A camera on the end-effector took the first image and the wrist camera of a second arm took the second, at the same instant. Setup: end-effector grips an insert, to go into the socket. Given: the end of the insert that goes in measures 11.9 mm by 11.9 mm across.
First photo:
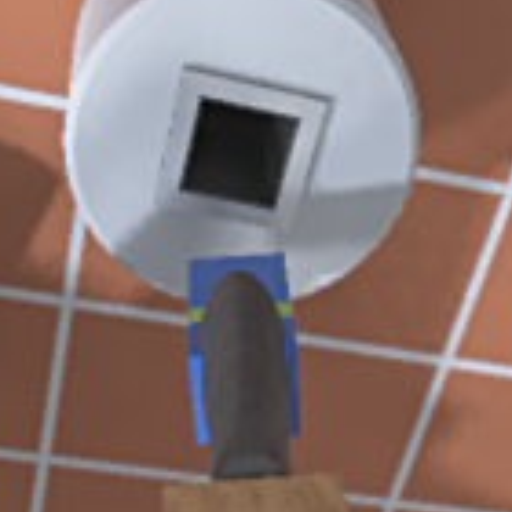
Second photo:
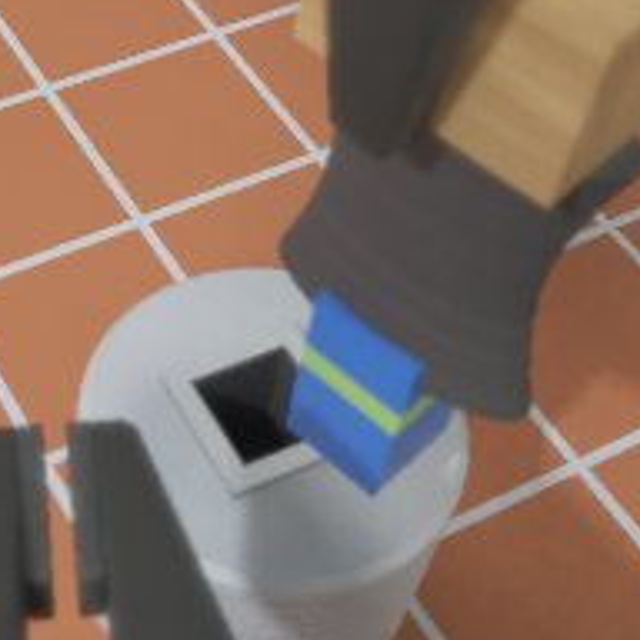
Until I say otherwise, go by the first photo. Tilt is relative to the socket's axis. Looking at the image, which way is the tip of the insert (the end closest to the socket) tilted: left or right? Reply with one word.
right
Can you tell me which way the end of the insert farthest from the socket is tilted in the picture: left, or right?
Left
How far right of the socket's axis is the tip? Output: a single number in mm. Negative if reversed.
-2.5
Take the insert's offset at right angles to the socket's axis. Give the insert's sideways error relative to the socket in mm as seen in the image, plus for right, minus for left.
-2.5 mm
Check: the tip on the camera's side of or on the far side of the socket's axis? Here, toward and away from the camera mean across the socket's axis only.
Far side
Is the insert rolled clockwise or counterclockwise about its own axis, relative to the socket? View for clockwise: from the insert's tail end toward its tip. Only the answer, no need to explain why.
Counterclockwise
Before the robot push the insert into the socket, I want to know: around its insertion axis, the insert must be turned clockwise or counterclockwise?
Clockwise
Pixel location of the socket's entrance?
(239, 154)
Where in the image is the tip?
(238, 291)
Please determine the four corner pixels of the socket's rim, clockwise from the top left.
(203, 99), (297, 120), (272, 207), (182, 188)
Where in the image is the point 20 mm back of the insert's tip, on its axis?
(245, 379)
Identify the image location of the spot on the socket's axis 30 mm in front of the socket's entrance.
(257, 270)
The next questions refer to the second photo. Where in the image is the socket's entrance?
(264, 403)
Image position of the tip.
(363, 436)
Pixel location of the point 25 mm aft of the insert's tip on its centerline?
(408, 292)
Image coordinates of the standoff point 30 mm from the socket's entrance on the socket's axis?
(303, 234)
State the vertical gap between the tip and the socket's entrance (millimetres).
10.4
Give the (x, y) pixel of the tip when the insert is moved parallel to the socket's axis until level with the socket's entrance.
(346, 486)
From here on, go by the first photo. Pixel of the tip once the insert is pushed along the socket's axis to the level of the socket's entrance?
(233, 252)
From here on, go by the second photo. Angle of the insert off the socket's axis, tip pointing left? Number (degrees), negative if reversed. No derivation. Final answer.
-1
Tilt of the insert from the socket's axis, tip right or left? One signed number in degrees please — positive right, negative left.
1
